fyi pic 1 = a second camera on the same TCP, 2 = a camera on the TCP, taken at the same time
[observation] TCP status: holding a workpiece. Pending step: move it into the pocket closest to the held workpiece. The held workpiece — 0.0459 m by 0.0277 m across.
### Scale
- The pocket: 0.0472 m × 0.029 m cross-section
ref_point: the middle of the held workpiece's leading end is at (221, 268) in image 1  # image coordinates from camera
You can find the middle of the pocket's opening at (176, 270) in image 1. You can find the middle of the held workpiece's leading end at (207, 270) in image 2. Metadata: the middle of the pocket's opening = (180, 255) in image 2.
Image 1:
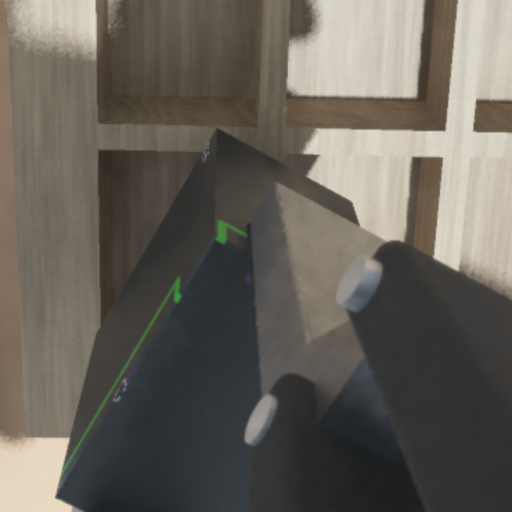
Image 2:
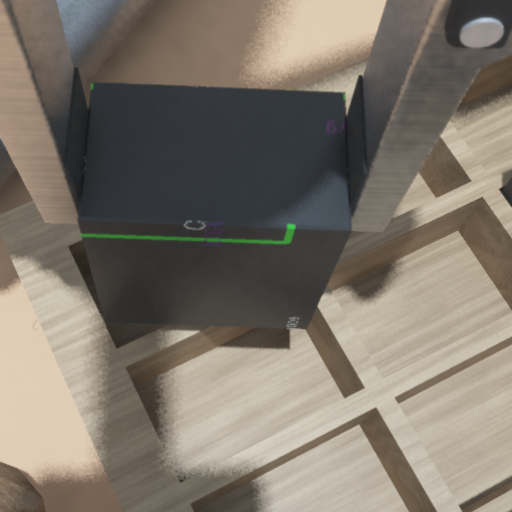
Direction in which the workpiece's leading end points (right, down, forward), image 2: [-0.04, 0.39, 0.92]
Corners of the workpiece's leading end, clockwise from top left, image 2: (116, 215), (302, 222), (304, 327), (107, 320)
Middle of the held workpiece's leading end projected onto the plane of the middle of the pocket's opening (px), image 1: (221, 255)
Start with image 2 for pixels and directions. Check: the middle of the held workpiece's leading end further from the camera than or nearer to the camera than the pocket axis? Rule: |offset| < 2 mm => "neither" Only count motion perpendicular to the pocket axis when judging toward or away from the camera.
Nearer
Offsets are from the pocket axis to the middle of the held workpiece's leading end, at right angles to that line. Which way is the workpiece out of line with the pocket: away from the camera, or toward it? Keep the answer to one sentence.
It is out of line toward the camera.
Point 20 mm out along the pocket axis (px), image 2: (178, 221)
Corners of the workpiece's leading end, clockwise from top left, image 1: (217, 130), (347, 201), (224, 395), (99, 332)
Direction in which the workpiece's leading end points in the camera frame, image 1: [0.00, -0.31, 0.95]
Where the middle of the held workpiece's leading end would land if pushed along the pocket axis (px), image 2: (207, 279)
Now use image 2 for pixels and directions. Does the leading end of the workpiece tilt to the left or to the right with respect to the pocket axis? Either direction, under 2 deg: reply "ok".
ok
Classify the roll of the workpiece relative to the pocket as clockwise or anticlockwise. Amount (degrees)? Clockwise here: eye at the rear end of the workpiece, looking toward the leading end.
Clockwise, 28 deg
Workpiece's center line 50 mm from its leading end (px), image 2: (216, 164)
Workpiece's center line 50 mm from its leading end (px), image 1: (220, 402)
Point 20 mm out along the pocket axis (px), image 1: (171, 316)
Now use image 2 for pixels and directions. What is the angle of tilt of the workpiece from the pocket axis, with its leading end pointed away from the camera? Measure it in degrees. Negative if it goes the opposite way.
-1
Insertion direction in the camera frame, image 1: [0.00, -0.33, 0.94]
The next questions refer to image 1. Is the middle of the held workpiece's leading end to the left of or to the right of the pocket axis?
Right
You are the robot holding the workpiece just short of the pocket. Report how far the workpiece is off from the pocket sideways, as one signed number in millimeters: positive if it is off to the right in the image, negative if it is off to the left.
+8 mm
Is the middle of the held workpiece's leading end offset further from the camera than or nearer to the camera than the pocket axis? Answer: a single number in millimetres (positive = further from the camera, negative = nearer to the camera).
-3
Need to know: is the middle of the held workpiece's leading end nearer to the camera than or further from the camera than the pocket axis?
Nearer
